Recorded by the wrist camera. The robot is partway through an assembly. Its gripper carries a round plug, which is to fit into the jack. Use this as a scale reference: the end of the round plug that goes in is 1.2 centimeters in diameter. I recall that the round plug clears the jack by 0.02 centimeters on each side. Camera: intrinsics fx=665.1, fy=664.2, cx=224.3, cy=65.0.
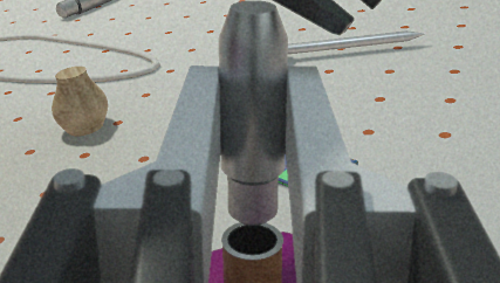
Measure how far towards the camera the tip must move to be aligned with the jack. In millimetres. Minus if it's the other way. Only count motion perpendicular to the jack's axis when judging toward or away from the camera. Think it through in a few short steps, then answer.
Tip at (252, 215), jack at (252, 239)
Gap along the axis ≈ 7.6 mm
Pushed straight in, it lands at (252, 241)
Its miss has a component of 1.8 px closer to the camera
Scale that way ≈ 2.53 px/mm
Offset = 1.8 / 2.53 = 0.7 mm
So: -0.7
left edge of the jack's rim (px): (227, 239)
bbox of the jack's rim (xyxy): [227, 224, 277, 255]
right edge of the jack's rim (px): (277, 239)
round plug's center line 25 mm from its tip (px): (253, 123)
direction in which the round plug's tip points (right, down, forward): [0.01, 0.93, 0.37]
